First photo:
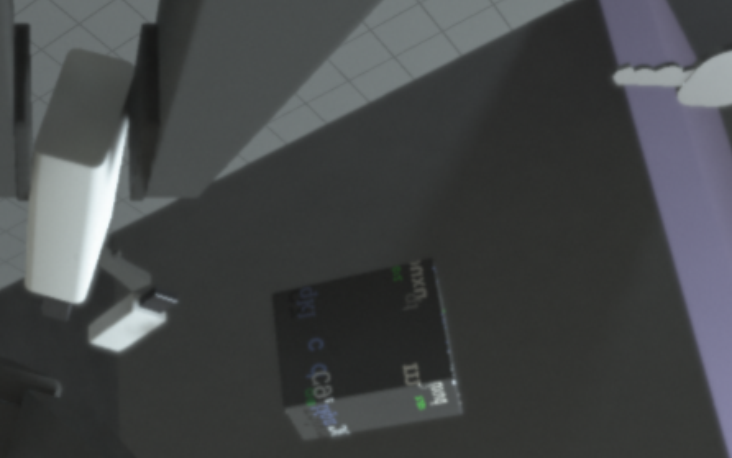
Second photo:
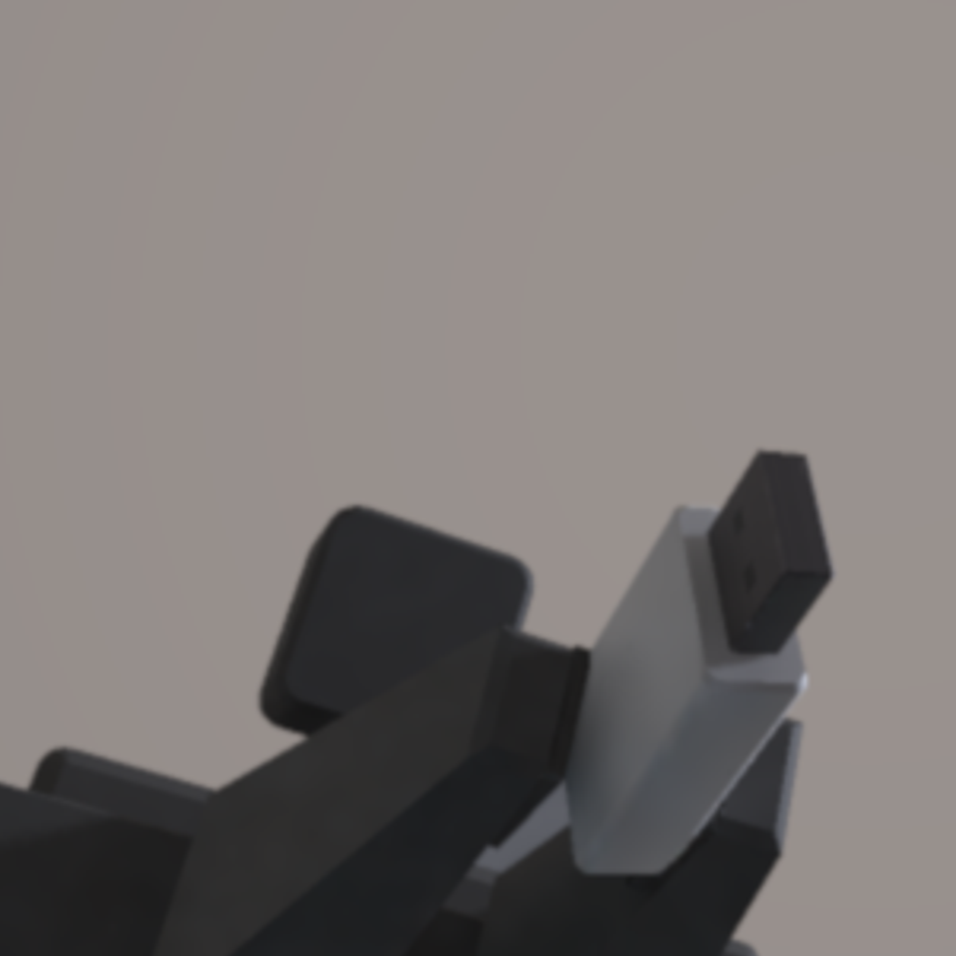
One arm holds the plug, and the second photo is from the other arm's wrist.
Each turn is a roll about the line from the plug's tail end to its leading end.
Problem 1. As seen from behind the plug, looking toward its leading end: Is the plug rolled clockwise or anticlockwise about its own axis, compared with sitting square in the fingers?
clockwise

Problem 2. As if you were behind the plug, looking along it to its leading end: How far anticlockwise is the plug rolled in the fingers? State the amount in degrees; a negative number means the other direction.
-16
